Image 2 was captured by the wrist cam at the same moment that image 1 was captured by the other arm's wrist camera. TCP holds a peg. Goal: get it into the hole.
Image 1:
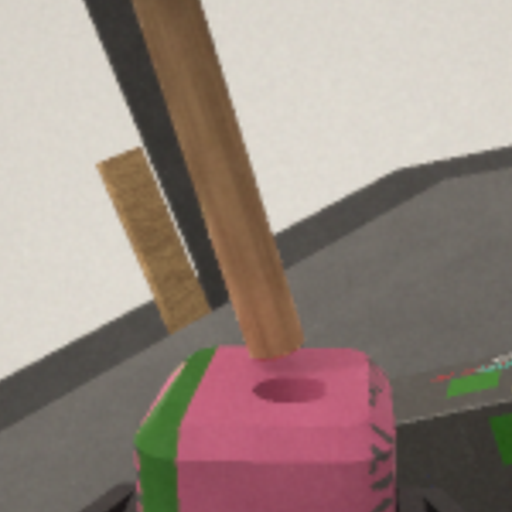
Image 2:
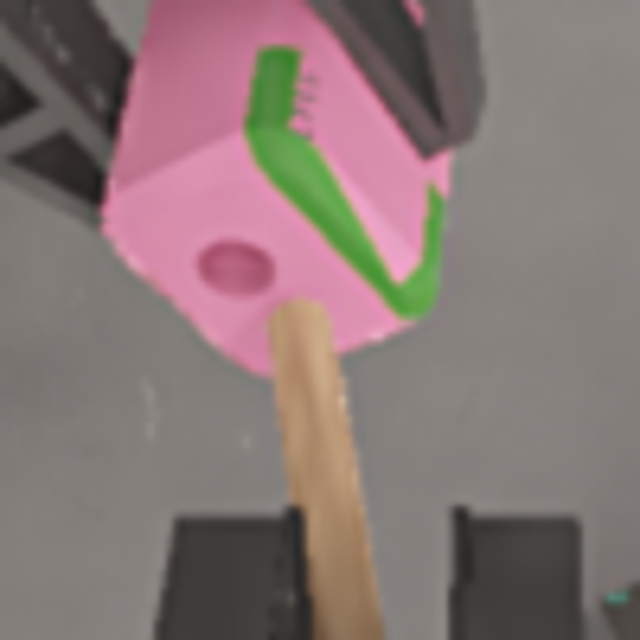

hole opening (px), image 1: [291, 389]
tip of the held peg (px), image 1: [278, 350]
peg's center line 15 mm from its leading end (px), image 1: [217, 159]
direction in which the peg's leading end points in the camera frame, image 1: [0.28, 0.91, 0.32]
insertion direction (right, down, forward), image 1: [0.00, 0.96, 0.29]
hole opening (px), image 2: [236, 269]
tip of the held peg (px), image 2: [298, 322]
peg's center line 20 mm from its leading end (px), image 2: [326, 507]
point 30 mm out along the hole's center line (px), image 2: [175, 629]
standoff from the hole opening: 1.2 mm
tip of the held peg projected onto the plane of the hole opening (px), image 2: [300, 310]
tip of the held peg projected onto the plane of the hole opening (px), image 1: [278, 365]
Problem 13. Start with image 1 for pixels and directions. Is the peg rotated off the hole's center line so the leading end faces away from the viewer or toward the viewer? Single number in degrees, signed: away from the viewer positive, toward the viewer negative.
2
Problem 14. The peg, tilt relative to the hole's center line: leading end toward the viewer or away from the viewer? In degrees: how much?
away, 2°
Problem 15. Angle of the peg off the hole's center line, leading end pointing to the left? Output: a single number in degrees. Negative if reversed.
-16
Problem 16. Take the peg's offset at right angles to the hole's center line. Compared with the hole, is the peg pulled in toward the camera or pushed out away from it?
Pushed out
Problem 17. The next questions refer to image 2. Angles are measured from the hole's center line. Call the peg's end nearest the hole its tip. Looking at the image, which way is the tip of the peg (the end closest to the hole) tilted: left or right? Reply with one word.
left
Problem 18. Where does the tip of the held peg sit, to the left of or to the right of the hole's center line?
right
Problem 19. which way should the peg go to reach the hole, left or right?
left
